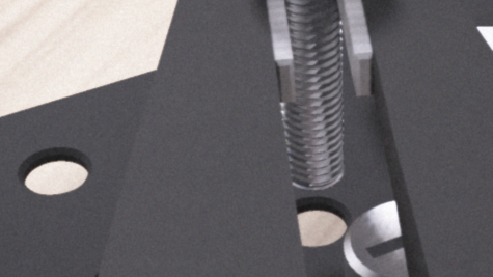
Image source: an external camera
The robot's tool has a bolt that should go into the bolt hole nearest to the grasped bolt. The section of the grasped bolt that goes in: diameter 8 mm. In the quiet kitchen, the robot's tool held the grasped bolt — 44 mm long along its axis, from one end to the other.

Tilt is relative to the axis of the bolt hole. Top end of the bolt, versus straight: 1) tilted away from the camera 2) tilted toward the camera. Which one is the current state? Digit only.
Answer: 2

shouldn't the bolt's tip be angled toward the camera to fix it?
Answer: yes

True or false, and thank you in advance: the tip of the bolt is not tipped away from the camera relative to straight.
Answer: False

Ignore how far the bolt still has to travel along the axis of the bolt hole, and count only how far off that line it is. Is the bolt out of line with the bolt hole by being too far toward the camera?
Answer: Yes
